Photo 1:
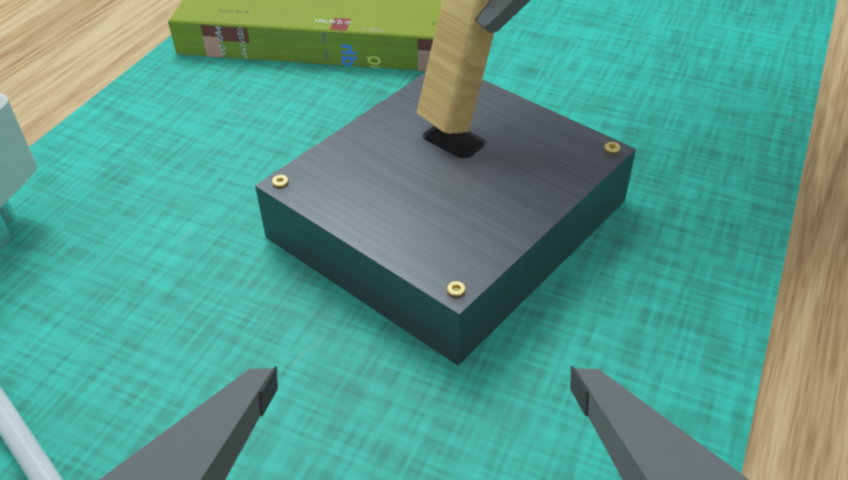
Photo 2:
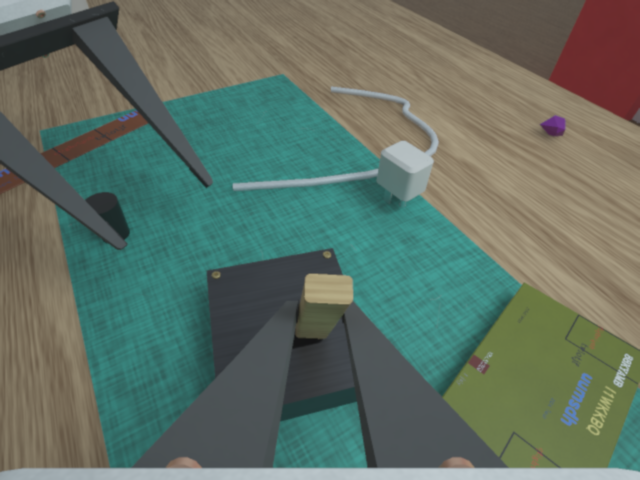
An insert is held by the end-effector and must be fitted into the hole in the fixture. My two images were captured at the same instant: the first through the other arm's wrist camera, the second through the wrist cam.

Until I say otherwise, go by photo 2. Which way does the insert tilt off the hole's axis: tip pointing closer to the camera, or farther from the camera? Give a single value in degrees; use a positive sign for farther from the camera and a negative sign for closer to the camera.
19
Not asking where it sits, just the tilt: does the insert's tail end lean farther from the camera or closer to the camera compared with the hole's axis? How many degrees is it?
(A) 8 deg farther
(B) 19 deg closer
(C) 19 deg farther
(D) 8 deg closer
B
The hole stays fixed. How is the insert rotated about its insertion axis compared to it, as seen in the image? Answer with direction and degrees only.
clockwise 15 degrees
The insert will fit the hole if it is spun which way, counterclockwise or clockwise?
counterclockwise
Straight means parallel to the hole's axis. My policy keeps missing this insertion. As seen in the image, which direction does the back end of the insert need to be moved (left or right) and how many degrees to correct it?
Left, 4 degrees
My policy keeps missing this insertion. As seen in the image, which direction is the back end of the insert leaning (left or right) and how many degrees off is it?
Right, 4 degrees
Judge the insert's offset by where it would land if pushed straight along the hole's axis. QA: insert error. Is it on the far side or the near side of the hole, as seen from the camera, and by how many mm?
Far side, 1 mm
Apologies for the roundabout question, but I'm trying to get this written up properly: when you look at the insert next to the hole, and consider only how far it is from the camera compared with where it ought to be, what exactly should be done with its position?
Move it closer to the camera
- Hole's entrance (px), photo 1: (454, 139)
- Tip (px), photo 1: (442, 121)
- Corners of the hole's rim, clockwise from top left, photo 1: (421, 136), (443, 120), (487, 141), (465, 159)
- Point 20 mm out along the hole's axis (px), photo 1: (455, 86)
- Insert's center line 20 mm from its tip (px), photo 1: (457, 61)
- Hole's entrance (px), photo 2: (303, 335)
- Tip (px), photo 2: (311, 327)
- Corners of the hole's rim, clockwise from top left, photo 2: (285, 329), (317, 322), (322, 341), (289, 348)
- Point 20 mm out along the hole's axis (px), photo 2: (303, 315)
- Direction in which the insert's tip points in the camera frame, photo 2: [-0.10, 0.39, 0.91]
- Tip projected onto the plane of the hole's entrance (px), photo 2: (311, 332)
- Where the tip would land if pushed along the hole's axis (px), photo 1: (442, 134)
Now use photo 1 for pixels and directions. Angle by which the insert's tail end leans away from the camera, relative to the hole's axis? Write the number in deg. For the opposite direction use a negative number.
15
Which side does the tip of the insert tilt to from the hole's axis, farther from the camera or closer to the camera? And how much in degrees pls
15 deg closer
